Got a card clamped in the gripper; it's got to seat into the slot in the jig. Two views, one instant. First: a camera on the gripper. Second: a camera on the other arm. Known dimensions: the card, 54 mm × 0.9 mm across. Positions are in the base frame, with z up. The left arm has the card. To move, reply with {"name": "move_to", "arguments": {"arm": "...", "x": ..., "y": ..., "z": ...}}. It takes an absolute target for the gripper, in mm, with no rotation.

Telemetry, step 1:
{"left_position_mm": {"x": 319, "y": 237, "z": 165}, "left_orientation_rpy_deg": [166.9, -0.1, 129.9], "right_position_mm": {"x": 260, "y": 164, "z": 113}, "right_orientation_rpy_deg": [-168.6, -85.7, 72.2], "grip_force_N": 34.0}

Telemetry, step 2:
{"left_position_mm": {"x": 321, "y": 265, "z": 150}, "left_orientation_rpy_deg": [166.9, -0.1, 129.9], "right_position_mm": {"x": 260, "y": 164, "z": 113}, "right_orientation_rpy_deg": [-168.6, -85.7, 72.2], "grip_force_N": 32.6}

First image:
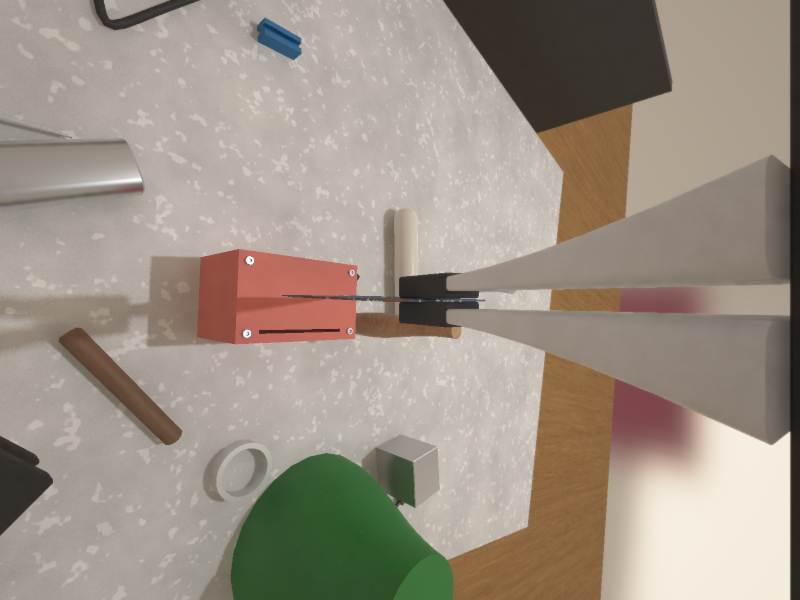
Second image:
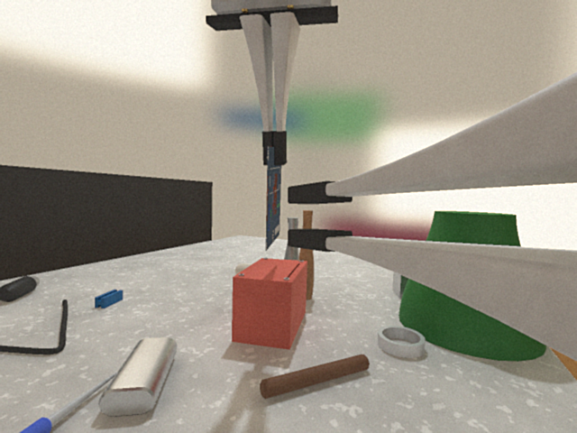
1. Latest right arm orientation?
[-168.6, -85.7, 72.2]
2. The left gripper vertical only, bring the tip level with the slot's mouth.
{"name": "move_to", "arguments": {"arm": "left", "x": 321, "y": 265, "z": 125}}
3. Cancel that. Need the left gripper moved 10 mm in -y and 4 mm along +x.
{"name": "move_to", "arguments": {"arm": "left", "x": 325, "y": 255, "z": 150}}
